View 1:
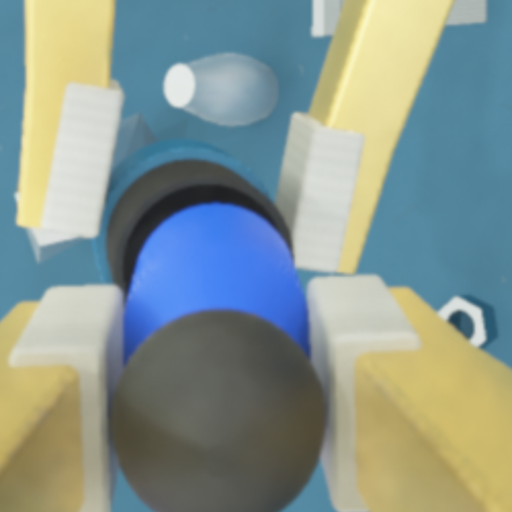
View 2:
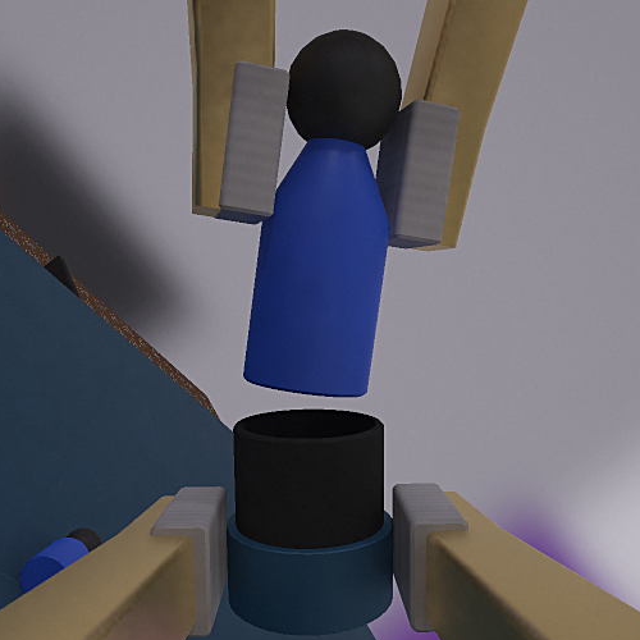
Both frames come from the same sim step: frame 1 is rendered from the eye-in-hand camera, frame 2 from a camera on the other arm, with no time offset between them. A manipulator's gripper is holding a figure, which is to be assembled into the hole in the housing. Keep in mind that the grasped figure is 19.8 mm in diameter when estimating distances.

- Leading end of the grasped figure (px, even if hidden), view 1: (215, 282)
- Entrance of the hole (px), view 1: (205, 265)
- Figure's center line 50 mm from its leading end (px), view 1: (219, 441)
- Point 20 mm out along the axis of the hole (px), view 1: (231, 305)
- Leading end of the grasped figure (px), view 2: (304, 386)
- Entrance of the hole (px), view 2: (308, 422)
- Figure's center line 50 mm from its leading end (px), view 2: (347, 60)
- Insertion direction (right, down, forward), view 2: [0.01, 0.99, 0.13]
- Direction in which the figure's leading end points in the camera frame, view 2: [-0.13, 0.99, 0.09]
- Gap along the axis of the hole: 5.7 mm
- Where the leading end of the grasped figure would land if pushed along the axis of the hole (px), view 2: (305, 422)
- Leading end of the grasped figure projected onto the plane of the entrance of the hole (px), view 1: (208, 271)

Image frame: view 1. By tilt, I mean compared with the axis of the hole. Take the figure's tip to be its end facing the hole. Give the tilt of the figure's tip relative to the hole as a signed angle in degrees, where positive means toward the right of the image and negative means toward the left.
+8°

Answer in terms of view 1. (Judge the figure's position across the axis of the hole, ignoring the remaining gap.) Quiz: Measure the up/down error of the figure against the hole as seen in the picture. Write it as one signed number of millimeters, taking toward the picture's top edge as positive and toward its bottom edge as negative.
-0.8 mm

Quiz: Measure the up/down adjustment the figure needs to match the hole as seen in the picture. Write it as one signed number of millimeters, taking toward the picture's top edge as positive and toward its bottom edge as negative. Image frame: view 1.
+0.8 mm
